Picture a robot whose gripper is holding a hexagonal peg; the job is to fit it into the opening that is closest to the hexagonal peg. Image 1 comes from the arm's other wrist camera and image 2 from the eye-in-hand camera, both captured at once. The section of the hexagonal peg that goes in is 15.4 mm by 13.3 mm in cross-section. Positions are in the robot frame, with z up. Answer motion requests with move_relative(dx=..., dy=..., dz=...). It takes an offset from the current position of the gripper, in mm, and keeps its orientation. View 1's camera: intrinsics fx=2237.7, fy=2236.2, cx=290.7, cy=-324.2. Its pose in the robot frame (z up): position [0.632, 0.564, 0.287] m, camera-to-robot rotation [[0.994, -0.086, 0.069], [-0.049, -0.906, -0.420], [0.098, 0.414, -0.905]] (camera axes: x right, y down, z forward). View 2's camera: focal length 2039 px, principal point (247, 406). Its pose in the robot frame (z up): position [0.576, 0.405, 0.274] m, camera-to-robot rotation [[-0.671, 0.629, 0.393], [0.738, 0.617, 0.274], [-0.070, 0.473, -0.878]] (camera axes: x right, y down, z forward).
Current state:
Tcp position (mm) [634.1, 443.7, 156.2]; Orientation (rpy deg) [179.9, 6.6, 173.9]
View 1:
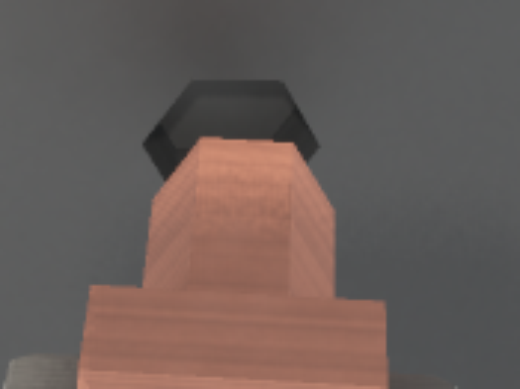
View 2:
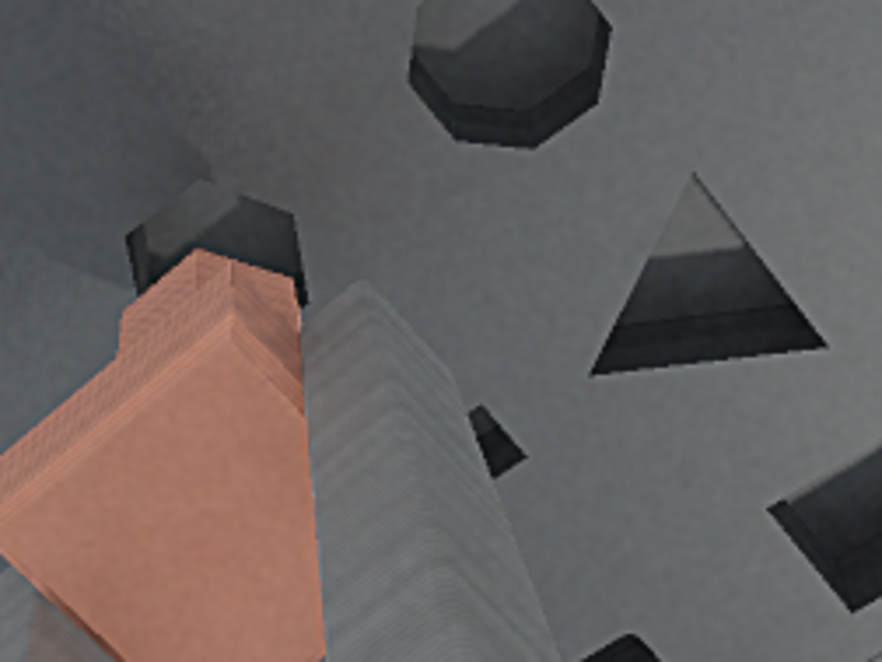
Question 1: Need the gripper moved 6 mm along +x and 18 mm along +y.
move_relative(dx=6.0, dy=18.0, dz=0.0)
